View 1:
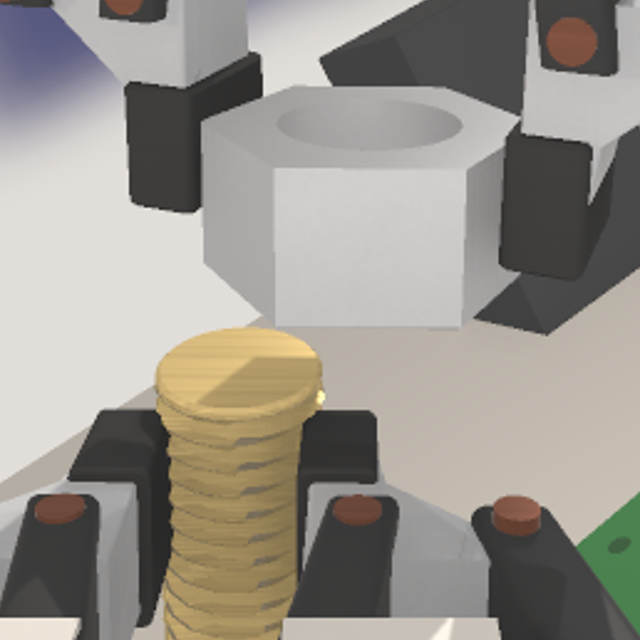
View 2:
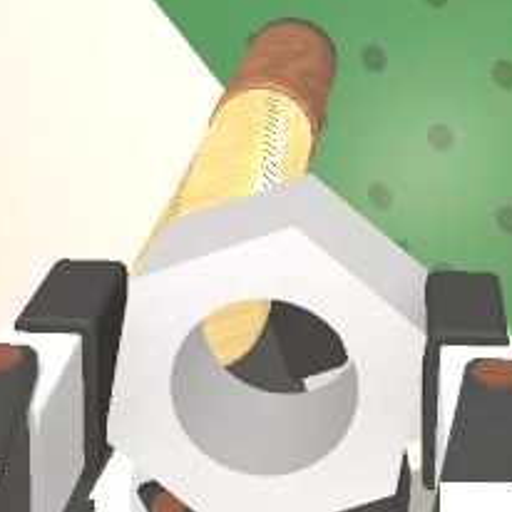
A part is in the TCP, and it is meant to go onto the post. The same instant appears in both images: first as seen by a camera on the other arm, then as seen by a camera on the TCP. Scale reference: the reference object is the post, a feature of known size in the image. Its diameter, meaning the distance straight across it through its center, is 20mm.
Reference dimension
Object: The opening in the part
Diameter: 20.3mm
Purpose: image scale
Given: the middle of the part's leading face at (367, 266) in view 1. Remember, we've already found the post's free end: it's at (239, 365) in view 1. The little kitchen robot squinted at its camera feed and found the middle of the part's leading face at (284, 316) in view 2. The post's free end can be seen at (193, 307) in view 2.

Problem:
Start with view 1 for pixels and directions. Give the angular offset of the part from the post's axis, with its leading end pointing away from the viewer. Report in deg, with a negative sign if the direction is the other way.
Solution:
-2
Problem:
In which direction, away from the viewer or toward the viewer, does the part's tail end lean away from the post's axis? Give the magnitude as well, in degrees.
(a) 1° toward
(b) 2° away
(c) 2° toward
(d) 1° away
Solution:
b
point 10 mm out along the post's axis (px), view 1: (237, 286)
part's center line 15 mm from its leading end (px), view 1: (369, 140)
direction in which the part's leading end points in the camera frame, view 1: [-0.02, 0.97, 0.26]
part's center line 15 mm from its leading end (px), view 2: (266, 378)
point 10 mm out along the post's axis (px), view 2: (178, 346)
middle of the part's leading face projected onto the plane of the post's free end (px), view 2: (295, 270)
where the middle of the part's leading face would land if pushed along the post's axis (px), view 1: (366, 363)
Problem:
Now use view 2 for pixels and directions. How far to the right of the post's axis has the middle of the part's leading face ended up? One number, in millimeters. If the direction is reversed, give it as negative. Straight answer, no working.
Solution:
11
